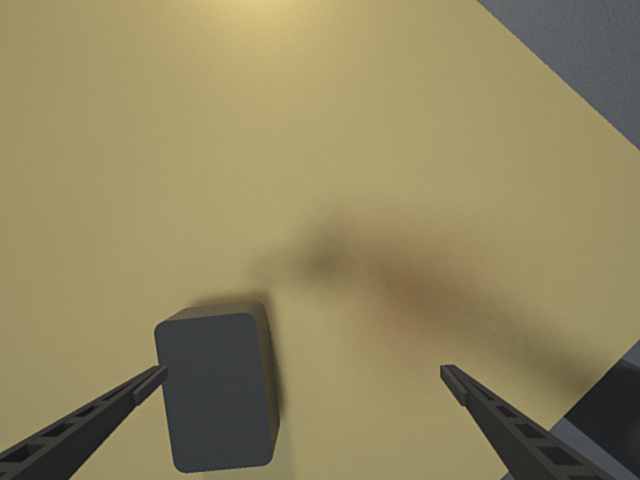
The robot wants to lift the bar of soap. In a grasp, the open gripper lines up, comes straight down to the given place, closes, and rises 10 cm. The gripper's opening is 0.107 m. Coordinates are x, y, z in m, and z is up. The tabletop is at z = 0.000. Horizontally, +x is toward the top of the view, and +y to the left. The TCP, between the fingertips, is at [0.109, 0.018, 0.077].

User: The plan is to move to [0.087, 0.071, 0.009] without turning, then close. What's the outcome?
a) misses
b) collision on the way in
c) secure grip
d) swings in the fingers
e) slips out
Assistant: c

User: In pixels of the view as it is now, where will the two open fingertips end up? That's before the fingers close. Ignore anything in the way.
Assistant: [142, 351] and [312, 350]

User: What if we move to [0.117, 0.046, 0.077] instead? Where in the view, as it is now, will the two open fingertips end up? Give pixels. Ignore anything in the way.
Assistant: [98, 349] and [367, 349]

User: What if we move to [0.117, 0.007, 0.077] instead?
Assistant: [196, 350] and [470, 349]

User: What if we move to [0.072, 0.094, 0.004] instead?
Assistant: [113, 370] and [277, 369]

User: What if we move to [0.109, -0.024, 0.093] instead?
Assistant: [265, 397] and [587, 397]

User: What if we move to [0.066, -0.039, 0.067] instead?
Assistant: [313, 455] and [563, 457]

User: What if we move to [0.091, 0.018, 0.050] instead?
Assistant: [197, 379] and [418, 379]
